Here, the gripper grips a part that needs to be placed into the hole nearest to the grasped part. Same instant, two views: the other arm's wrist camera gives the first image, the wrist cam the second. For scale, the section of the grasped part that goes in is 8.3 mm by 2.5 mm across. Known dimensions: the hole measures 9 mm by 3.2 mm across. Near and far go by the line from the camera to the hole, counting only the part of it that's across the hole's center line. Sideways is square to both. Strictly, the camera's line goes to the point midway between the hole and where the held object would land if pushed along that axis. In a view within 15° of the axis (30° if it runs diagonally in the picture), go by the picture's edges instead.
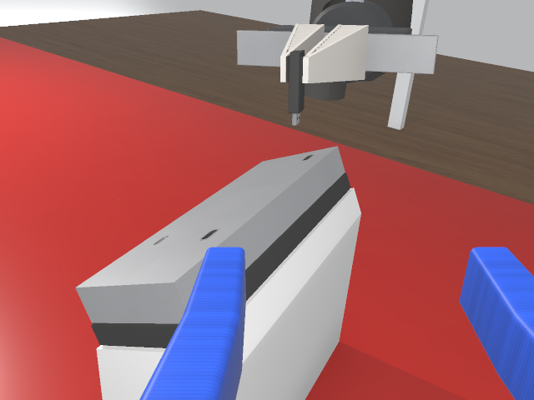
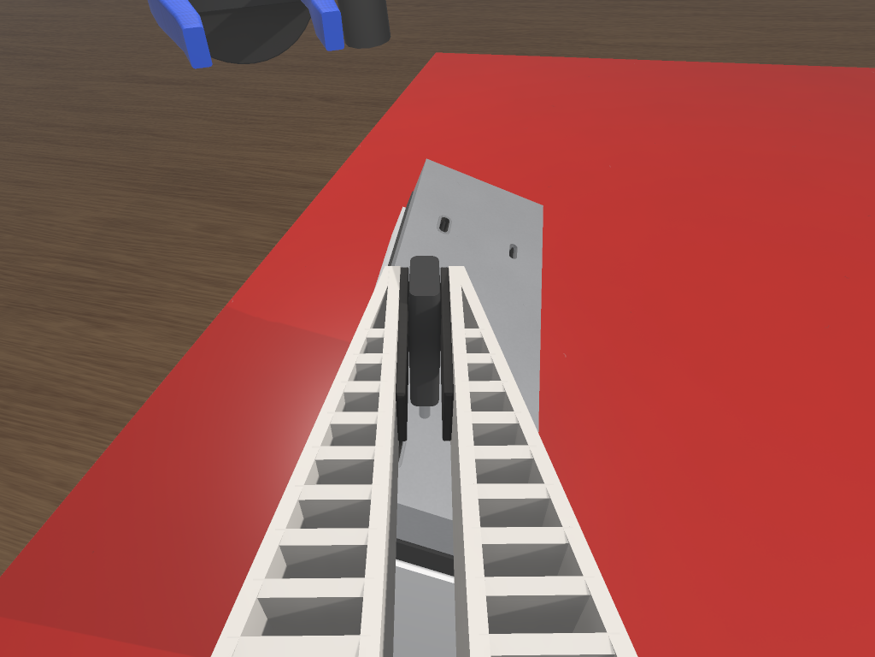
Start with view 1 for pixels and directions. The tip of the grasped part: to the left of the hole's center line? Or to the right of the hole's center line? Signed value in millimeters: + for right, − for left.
-0.8
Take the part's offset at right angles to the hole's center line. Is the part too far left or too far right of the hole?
left
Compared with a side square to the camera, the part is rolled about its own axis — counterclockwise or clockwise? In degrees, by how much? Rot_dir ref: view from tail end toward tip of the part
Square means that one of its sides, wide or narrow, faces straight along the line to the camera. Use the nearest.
Hard to tell from this view: somewhere between 23° clockwise and 9° counterclockwise. A closer look or another angle would help.
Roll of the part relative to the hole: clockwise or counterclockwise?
counterclockwise
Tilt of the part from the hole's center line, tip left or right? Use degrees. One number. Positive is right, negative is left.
-18
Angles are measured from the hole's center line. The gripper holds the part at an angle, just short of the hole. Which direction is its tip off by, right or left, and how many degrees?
Left, 18 degrees
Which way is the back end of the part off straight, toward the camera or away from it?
Toward the camera, by 7°.
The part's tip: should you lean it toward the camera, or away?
toward
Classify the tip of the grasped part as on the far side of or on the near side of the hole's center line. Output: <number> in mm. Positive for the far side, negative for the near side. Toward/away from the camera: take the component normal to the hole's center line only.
0.4
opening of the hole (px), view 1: (307, 157)
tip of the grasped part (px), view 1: (295, 123)
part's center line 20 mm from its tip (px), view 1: (296, 87)
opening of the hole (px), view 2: (394, 449)
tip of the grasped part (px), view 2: (424, 404)
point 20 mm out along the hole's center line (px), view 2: (420, 403)
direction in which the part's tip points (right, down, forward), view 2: [-0.01, 0.70, 0.72]
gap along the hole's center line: 20.1 mm
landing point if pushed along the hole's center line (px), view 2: (398, 450)
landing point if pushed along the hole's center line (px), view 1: (306, 158)
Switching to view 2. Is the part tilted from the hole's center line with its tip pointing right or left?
right
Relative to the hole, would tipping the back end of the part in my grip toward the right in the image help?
Yes
